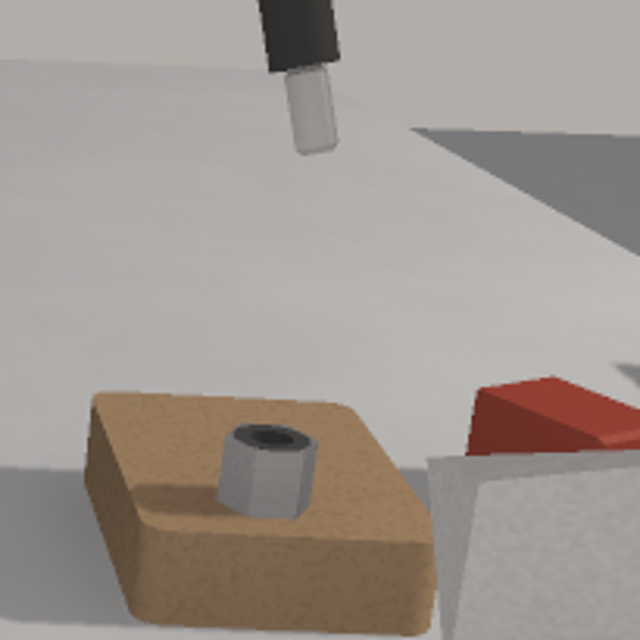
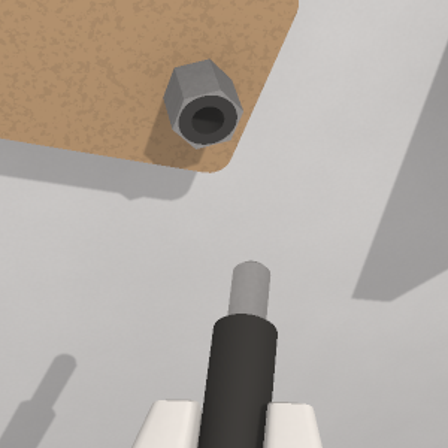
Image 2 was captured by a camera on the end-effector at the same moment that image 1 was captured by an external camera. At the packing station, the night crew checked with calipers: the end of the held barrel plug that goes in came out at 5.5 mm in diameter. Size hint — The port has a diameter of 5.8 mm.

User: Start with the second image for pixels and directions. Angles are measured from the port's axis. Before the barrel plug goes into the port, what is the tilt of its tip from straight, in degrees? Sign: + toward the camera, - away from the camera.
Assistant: +3°
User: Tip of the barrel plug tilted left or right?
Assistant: Right
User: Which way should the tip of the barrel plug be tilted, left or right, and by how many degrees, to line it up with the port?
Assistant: Left, 19 degrees
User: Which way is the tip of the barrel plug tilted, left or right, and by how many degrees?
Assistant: Right, 19 degrees
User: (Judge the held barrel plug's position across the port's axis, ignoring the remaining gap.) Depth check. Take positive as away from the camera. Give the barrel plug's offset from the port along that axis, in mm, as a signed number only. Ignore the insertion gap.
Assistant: -2
